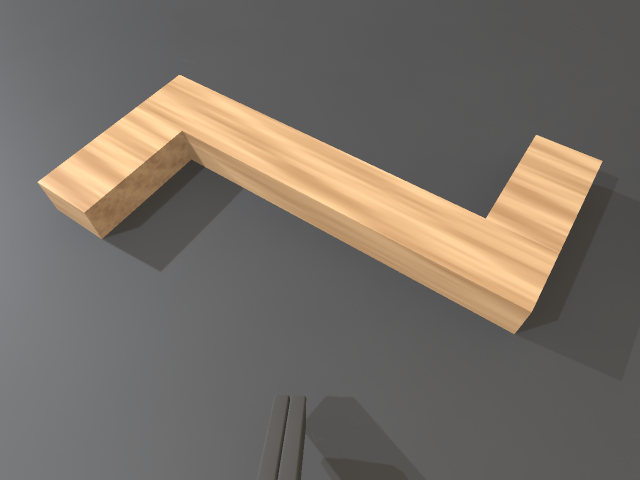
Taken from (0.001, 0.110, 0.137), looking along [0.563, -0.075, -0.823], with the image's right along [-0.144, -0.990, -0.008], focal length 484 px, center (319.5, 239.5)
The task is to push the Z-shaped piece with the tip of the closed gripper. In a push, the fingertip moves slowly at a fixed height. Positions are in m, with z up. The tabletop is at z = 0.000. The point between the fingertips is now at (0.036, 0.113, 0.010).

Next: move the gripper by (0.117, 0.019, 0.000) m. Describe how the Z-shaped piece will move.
It slides, and turns clockwise by about 10° (seen from above).

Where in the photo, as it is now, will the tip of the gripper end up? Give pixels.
(208, 113)

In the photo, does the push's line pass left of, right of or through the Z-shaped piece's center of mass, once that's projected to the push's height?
Left of it

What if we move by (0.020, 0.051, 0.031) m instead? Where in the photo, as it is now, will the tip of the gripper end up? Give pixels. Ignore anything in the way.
(40, 312)
